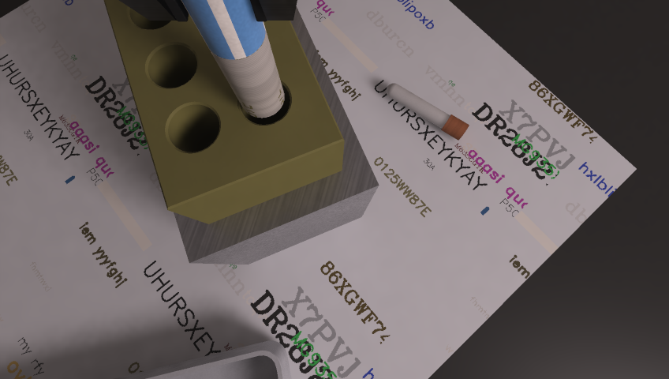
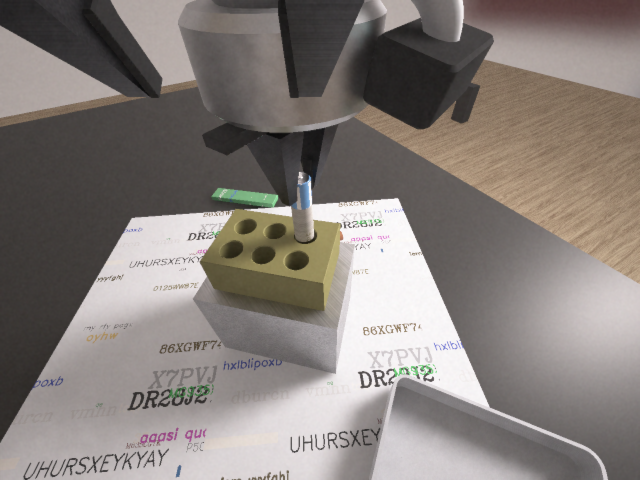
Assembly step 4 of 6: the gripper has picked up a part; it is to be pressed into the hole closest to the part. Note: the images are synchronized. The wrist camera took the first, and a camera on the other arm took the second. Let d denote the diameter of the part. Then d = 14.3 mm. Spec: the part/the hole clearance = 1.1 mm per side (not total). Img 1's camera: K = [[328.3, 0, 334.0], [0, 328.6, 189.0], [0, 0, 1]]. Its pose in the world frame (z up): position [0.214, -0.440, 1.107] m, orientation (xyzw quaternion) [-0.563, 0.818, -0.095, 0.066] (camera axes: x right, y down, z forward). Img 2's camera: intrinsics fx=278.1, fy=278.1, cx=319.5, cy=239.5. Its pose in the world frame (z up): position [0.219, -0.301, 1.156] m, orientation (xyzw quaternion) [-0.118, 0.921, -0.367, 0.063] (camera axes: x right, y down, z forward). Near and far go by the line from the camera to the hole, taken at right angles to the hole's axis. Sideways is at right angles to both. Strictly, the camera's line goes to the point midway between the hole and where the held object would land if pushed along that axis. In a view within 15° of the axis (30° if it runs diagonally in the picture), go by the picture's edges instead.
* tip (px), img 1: x=262, y=98
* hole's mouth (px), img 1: x=264, y=100
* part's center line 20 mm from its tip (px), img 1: x=246, y=60
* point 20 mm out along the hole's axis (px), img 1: x=249, y=63
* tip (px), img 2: x=304, y=235
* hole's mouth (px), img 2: x=305, y=235
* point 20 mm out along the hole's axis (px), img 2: x=303, y=215
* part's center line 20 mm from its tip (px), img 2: x=302, y=215
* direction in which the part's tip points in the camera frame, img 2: [0.03, 0.69, 0.72]
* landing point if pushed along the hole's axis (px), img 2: x=304, y=235
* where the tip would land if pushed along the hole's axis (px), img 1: x=262, y=98

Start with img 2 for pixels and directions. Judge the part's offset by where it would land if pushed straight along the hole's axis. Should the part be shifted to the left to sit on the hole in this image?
No

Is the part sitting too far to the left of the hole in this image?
Yes

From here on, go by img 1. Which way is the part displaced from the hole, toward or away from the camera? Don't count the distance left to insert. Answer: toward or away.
away

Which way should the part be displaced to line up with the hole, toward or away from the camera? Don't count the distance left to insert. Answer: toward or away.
toward

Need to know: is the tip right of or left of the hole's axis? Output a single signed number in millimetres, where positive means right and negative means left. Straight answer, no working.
-0.3

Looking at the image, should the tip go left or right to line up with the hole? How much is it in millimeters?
0.3 mm right
